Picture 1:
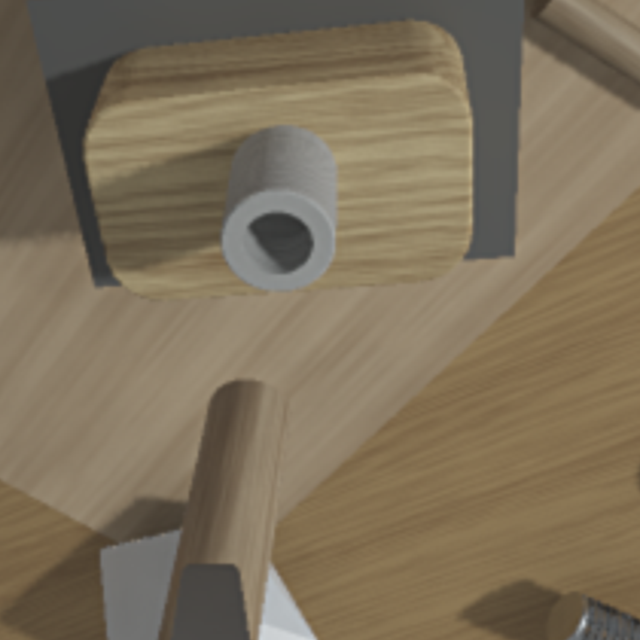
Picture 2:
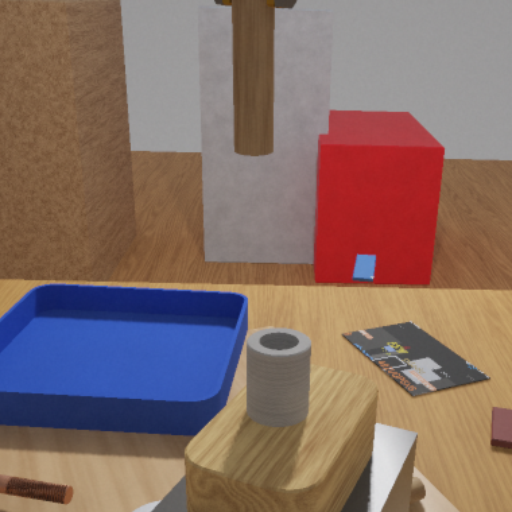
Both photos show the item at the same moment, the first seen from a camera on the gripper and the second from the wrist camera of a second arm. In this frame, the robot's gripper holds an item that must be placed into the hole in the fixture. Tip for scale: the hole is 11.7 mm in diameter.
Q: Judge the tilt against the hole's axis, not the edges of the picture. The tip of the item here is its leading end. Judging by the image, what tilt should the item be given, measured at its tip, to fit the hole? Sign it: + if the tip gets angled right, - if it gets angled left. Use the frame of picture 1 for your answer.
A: -3°
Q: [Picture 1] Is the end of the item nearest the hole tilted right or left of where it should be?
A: right
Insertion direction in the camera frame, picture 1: [0.09, -0.67, 0.74]
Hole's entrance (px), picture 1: (277,243)
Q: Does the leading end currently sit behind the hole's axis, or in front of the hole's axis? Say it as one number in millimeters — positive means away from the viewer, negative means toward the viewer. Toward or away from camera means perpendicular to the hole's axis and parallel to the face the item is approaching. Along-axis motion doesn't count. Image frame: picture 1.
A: -7.9
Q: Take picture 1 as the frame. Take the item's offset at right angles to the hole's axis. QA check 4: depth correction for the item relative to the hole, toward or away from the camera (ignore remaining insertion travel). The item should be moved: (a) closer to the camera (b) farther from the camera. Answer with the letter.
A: b
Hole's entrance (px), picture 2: (279,341)
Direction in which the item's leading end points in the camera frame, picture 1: [0.14, -0.69, 0.71]
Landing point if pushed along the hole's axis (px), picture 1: (270,199)
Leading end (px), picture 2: (253,150)
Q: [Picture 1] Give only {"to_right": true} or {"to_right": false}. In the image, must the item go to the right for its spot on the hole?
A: {"to_right": true}
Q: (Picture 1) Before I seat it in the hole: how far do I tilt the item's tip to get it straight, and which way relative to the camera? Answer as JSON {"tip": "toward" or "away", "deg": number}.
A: {"tip": "away", "deg": 2}
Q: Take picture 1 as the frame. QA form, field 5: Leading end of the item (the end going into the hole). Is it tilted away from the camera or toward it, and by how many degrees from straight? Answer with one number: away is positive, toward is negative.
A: -2°
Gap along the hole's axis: 54.2 mm
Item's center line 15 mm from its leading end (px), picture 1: (234,494)
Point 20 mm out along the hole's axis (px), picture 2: (280,276)
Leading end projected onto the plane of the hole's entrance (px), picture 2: (253,336)
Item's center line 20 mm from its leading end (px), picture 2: (253,71)
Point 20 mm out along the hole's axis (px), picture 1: (271,312)
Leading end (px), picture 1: (249,411)
